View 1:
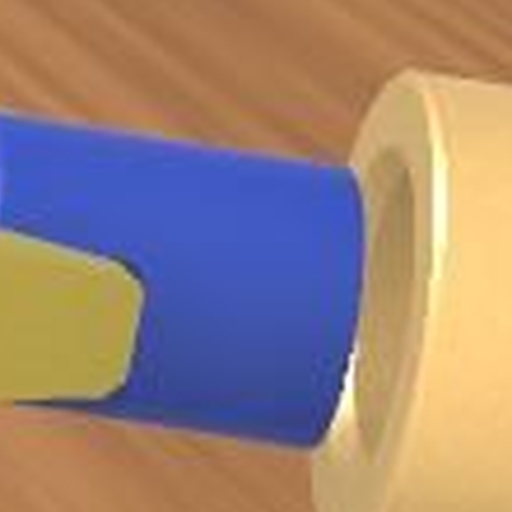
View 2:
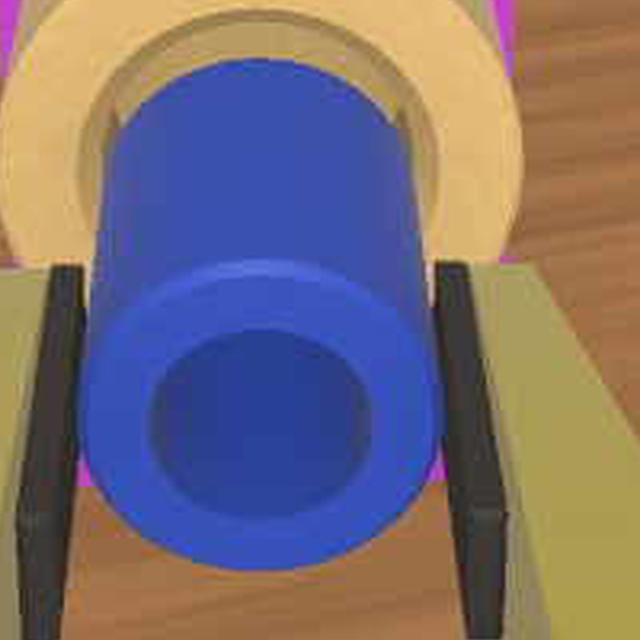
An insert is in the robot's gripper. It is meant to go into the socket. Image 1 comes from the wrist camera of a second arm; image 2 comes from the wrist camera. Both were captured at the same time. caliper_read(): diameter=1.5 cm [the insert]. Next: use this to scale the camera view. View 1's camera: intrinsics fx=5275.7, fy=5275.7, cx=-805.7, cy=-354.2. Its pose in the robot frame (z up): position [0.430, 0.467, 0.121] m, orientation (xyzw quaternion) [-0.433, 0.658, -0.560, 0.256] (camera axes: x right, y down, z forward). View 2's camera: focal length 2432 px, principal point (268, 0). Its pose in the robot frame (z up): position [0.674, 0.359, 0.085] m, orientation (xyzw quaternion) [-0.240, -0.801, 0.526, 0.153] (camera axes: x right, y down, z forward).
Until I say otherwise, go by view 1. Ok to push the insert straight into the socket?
Yes. It's lined up and straight, so push it straight in.
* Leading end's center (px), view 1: (327, 308)
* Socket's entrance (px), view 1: (369, 312)
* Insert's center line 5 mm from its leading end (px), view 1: (233, 293)
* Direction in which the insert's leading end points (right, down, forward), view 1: [0.99, 0.16, -0.01]
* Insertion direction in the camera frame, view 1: [0.99, 0.16, -0.01]
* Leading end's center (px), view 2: (258, 199)
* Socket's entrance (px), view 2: (258, 175)
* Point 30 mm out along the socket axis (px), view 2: (262, 550)
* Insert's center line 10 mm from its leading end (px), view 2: (259, 307)
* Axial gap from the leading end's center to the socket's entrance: 2 mm
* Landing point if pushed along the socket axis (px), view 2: (258, 178)
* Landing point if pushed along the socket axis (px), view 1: (369, 314)
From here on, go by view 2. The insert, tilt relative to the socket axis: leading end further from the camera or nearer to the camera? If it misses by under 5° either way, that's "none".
none
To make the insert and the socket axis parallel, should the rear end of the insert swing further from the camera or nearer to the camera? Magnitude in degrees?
0.0°
